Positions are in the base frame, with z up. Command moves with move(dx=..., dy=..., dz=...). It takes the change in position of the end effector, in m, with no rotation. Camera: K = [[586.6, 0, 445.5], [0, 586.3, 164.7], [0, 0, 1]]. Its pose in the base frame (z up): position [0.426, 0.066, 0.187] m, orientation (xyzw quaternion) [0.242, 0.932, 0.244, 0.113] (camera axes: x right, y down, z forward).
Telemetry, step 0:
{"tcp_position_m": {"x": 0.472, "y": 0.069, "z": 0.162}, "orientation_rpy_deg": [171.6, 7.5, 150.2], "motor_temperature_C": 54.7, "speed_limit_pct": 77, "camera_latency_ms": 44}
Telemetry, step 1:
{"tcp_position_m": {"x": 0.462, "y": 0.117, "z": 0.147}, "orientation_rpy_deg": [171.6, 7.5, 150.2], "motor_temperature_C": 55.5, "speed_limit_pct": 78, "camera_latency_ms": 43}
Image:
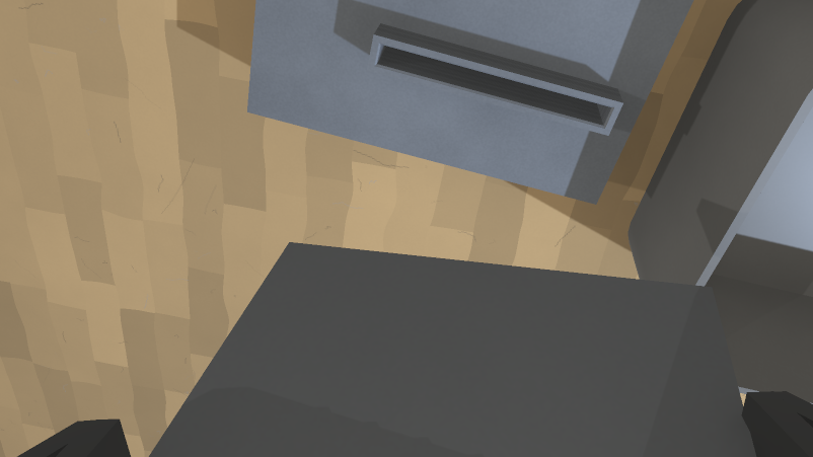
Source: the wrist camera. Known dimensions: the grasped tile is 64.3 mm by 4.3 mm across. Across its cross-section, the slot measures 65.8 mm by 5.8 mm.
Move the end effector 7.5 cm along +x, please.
move(dx=0.075, dy=0.000, dz=0.000)
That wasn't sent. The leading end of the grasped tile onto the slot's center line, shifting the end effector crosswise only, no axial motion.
move(dx=0.002, dy=0.003, dz=0.000)
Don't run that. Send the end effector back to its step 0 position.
move(dx=0.010, dy=-0.048, dz=0.015)
